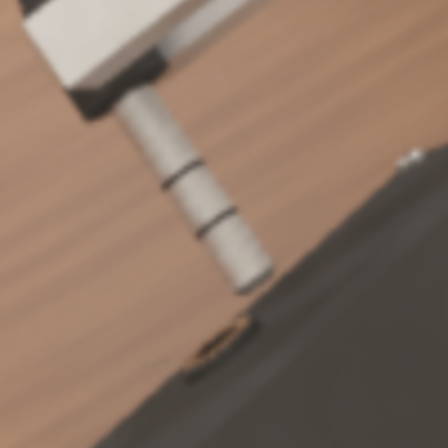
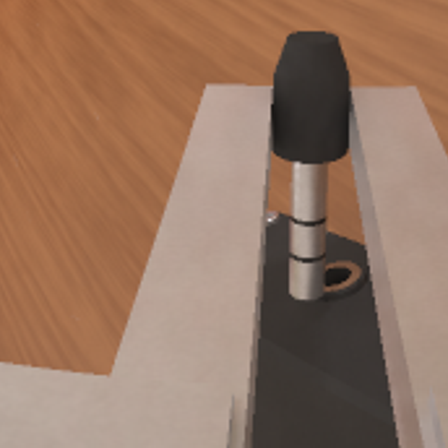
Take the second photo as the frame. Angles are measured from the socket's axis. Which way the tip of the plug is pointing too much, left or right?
It points too much to the left.
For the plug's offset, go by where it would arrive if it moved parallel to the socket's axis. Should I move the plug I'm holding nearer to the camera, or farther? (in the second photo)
I should move it farther.
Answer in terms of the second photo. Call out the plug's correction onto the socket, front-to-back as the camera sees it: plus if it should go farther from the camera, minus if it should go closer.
+9.7 mm
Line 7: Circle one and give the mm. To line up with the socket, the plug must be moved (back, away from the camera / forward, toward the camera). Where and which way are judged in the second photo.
Back, away from the camera, 9.7 mm
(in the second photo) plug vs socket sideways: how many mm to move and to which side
6.1 mm, right
